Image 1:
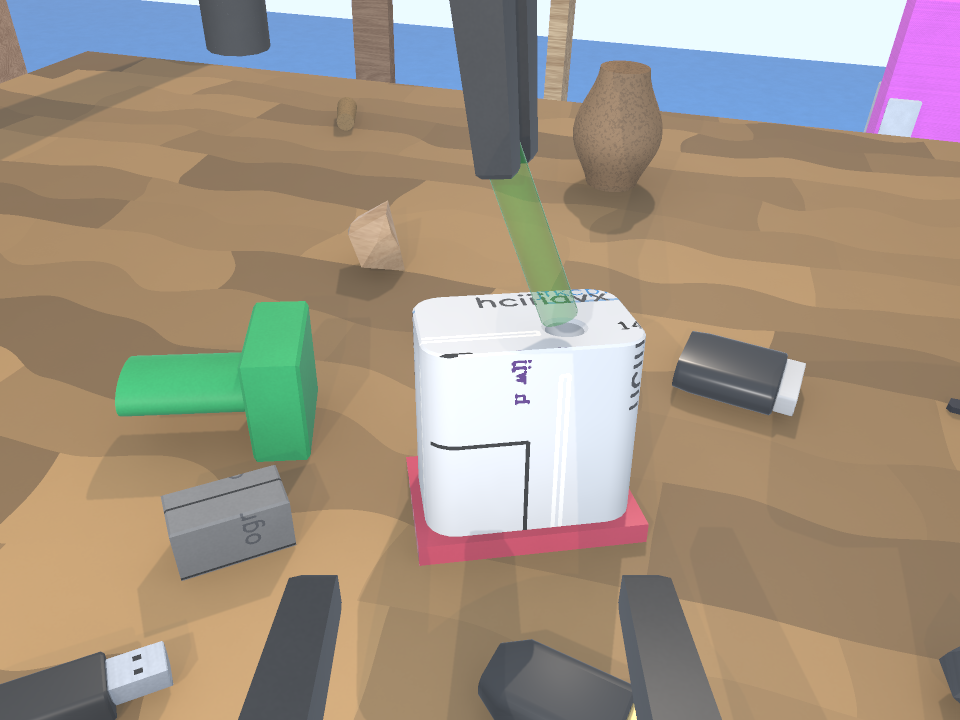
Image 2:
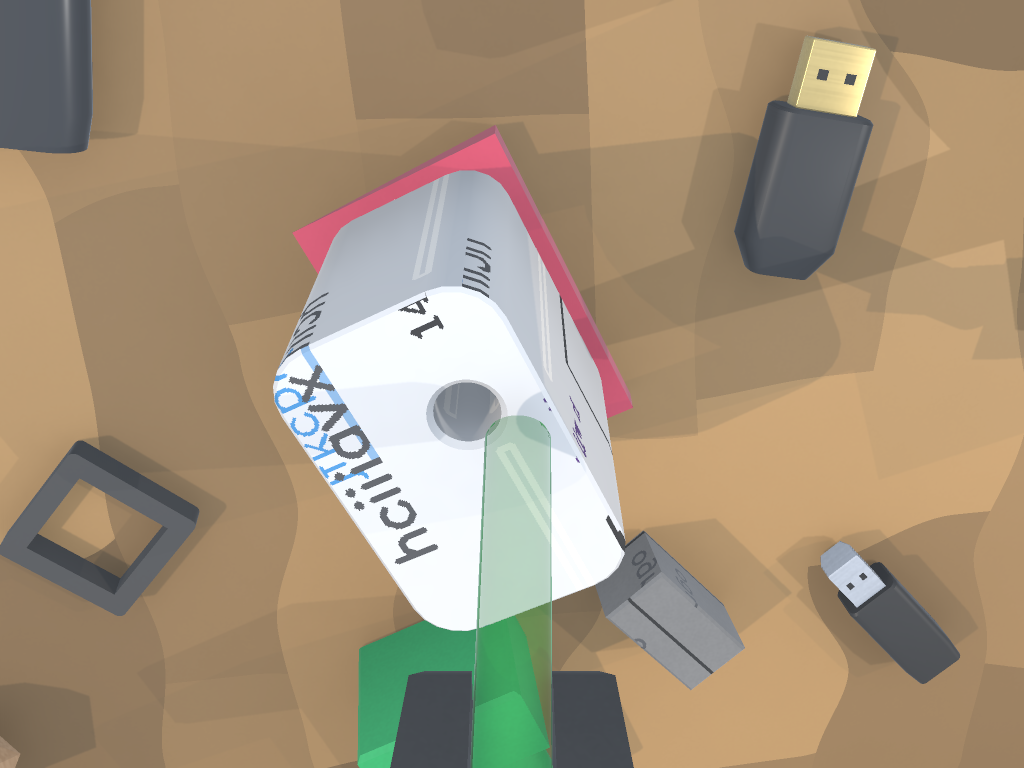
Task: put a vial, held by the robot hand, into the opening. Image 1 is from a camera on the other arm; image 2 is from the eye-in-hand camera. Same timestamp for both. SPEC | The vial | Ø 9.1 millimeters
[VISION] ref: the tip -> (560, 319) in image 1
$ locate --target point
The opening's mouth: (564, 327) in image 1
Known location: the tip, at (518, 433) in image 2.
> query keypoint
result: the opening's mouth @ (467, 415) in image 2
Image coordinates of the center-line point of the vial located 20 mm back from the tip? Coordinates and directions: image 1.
(532, 240)
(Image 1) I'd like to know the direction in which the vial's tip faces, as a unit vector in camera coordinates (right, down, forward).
[0.35, 0.88, 0.31]
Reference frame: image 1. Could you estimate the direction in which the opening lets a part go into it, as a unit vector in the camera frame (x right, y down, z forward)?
[0.00, 0.89, 0.46]
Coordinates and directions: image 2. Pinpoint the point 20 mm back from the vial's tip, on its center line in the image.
(515, 560)
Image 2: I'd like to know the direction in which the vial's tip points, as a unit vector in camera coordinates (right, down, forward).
[0.02, -0.77, 0.64]
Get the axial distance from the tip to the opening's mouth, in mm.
5
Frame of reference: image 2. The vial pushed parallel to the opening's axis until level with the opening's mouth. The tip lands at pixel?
(518, 414)
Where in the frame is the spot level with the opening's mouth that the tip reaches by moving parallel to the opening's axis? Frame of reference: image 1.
(559, 339)
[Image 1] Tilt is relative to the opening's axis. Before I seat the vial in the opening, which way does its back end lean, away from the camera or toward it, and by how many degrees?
Away from the camera, by 5 degrees.
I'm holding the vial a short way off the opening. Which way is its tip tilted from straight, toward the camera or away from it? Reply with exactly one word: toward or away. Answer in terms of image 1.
toward
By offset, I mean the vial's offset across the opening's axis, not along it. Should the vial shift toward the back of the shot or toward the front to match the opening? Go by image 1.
Toward the back
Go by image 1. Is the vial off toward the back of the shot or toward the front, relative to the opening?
Toward the front
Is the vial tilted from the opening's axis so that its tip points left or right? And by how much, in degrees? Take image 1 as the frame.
21 degrees right
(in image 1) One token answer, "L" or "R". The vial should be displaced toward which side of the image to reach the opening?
R
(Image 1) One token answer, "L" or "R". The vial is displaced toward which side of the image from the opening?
L
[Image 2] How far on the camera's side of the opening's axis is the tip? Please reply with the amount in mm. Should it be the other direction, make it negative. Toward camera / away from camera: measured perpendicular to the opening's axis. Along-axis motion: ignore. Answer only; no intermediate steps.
1
